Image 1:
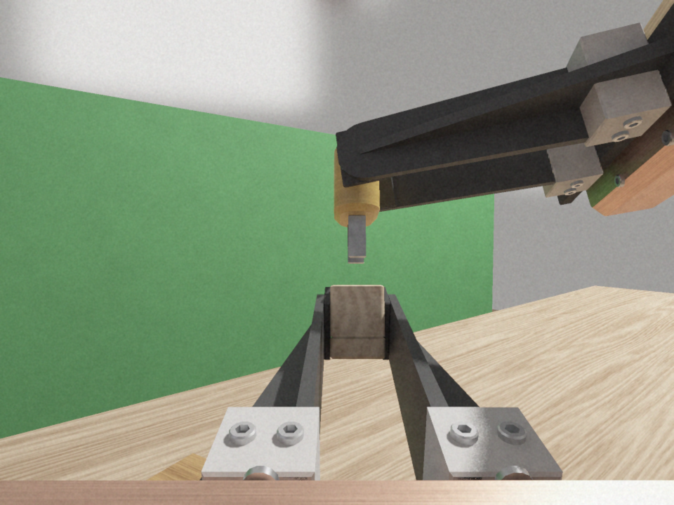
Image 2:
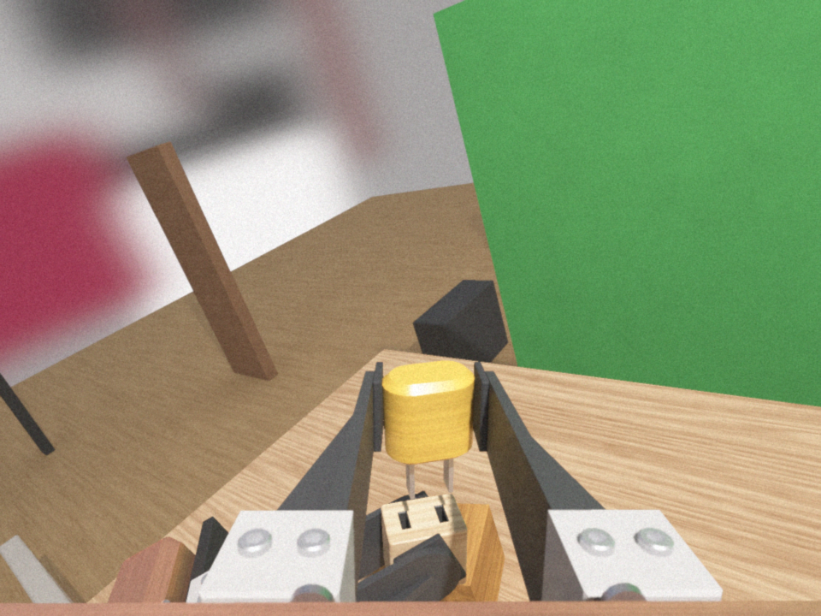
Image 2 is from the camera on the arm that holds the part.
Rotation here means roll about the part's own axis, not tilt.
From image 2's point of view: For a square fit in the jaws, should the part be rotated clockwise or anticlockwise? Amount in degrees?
12° clockwise

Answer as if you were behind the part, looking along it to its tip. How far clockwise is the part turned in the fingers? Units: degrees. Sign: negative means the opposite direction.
-12
